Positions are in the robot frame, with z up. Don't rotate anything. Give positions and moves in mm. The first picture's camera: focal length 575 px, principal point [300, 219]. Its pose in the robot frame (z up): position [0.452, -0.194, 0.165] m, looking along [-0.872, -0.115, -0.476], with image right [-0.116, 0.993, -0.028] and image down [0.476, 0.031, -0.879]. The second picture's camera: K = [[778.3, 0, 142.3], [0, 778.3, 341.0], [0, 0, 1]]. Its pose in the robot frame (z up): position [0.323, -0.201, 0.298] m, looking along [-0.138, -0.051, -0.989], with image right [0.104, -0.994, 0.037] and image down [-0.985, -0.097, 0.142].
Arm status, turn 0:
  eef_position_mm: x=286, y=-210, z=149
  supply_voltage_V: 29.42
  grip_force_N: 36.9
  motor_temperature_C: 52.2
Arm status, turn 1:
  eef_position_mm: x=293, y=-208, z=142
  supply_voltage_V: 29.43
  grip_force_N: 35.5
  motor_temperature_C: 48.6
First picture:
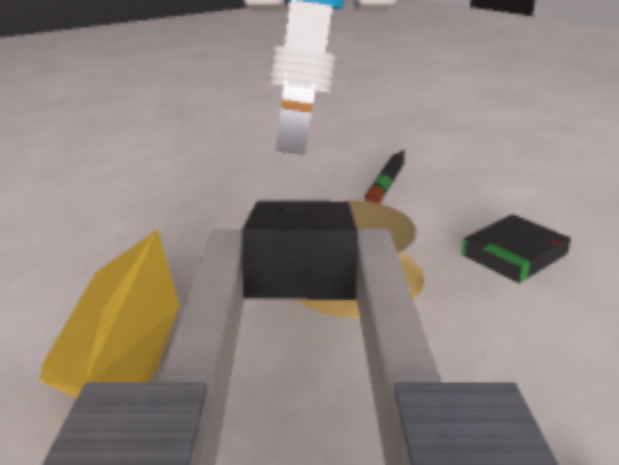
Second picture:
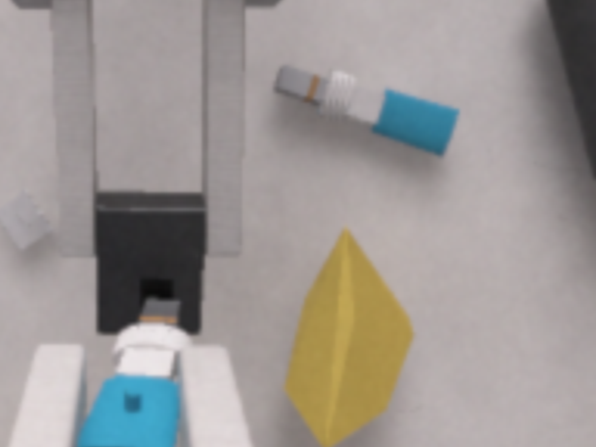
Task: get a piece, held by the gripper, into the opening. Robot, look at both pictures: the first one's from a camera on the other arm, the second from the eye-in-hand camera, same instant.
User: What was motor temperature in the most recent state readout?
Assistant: 48.6 C
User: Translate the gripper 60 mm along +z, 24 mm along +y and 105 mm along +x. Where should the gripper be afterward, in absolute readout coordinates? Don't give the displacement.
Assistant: x=398, y=-184, z=202
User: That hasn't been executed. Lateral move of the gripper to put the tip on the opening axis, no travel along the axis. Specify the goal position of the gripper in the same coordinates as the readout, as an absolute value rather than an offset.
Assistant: x=292, y=-207, z=142
